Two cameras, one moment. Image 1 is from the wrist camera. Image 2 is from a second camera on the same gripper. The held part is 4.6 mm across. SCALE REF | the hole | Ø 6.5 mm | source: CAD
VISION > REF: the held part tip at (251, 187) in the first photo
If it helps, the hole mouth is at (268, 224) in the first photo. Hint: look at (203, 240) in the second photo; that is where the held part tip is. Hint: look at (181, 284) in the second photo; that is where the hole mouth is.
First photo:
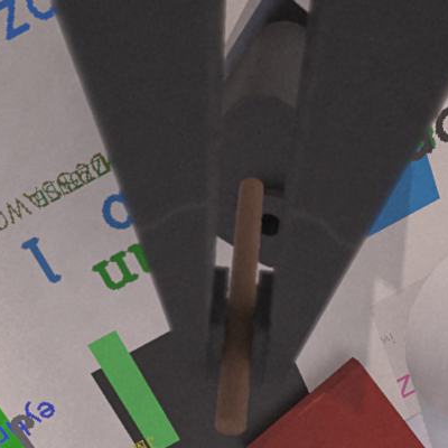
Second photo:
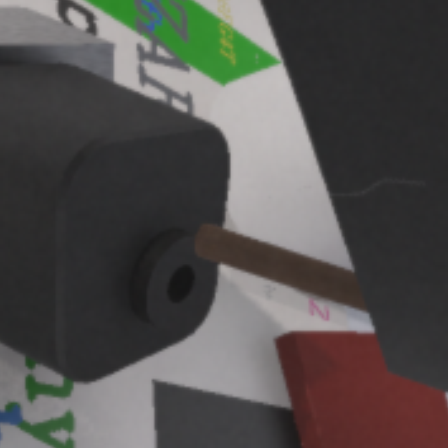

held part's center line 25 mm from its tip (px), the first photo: (242, 284)
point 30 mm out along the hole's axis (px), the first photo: (242, 324)
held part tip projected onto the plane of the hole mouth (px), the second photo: (133, 207)
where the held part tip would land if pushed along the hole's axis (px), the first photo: (262, 149)

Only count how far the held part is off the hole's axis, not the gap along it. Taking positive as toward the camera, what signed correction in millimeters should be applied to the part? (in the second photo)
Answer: -17.6 mm

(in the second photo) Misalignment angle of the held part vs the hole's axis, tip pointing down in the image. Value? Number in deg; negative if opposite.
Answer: +6

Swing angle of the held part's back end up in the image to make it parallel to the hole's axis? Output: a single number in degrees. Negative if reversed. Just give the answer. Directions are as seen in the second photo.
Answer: -6

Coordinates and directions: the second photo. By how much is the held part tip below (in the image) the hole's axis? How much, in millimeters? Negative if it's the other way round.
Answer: -7.2

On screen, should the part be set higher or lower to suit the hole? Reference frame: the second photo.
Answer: lower

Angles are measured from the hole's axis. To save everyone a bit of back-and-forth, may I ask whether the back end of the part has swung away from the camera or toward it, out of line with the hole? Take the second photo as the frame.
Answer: Away

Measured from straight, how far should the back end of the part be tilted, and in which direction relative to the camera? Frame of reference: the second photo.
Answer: 4°, toward the camera
